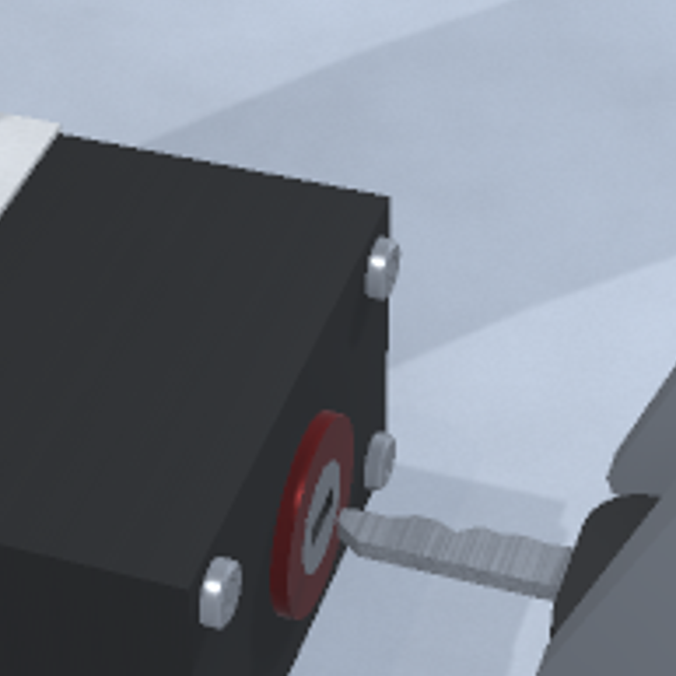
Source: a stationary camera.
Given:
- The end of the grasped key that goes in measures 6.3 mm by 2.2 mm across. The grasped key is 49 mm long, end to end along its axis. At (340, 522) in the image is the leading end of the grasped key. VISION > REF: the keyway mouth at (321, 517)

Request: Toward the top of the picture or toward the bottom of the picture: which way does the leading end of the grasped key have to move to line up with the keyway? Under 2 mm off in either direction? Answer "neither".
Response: neither

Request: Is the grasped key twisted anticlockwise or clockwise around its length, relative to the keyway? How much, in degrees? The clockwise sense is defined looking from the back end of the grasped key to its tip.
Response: Can't tell exactly from this view: probably between 8 degrees clockwise and 19 degrees anticlockwise. I'd look again from closer, or from another side.
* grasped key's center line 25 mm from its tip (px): (574, 576)
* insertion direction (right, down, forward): [-0.94, -0.21, 0.27]
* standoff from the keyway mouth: 2.0 mm
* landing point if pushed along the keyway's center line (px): (321, 518)
